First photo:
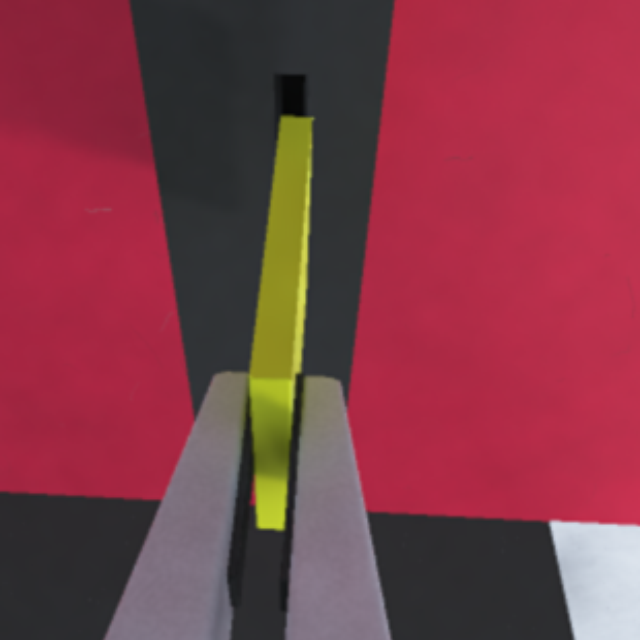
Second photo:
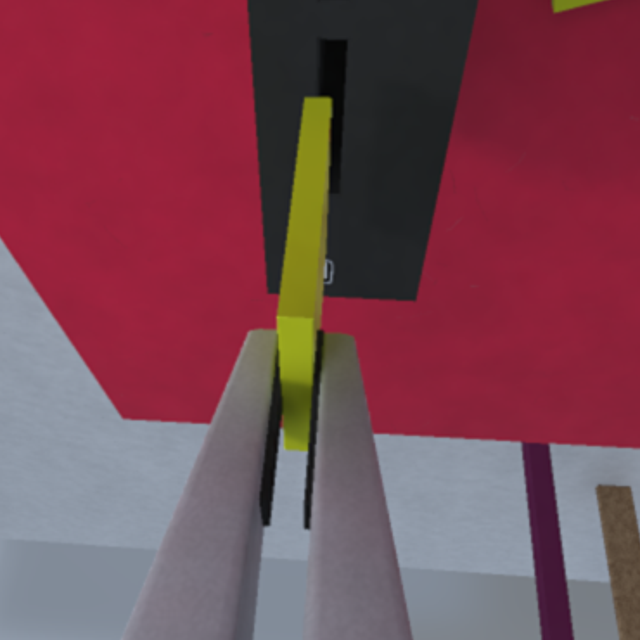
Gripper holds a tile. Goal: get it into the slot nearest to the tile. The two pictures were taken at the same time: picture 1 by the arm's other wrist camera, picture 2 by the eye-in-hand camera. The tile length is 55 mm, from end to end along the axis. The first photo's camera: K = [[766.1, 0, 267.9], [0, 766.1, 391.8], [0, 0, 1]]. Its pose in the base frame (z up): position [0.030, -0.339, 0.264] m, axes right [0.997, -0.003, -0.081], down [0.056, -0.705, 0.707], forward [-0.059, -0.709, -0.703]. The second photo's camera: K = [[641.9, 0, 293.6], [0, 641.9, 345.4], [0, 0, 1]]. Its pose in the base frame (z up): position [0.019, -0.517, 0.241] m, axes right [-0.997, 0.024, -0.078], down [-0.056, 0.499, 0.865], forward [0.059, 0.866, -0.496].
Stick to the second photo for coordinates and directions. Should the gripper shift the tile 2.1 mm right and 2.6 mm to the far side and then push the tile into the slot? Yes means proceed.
No. That move goes the wrong way. Move the tile 2.1 mm right and 2.6 mm to the near side. Then guide it straight in.
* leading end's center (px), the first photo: (295, 210)
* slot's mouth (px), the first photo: (288, 168)
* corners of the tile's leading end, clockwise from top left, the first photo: (281, 115), (312, 117), (306, 286), (281, 285)
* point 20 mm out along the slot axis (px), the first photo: (281, 235)
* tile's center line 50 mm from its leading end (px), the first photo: (274, 435)
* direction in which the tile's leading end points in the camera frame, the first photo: [0.08, -0.79, 0.60]
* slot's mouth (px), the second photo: (330, 126)
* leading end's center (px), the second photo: (316, 179)
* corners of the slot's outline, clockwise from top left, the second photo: (319, 40), (347, 41), (339, 195), (317, 194)
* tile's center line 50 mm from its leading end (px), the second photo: (299, 369)
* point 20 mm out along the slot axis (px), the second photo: (326, 182)
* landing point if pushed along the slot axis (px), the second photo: (320, 135)
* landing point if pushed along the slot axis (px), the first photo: (299, 158)
